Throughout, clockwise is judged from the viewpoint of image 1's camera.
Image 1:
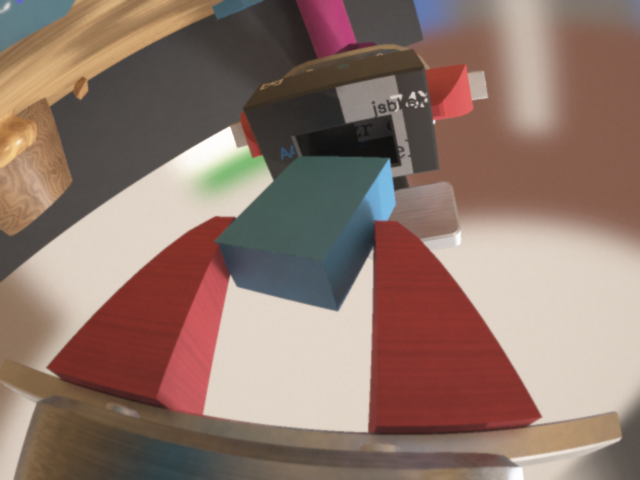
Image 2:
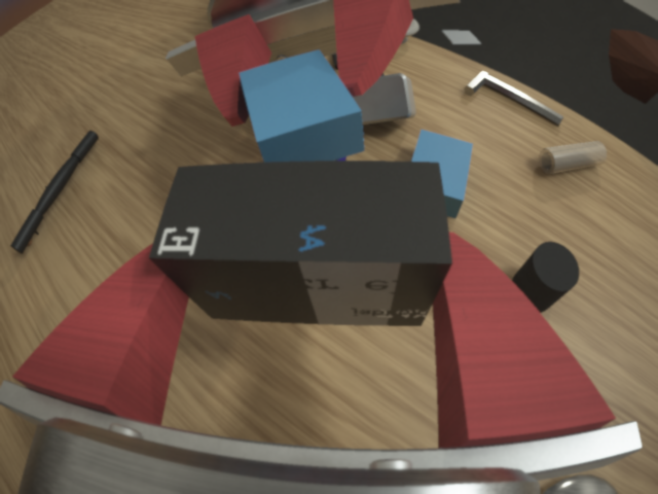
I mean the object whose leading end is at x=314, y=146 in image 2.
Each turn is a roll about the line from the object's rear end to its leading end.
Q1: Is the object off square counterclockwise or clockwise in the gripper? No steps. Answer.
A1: counterclockwise
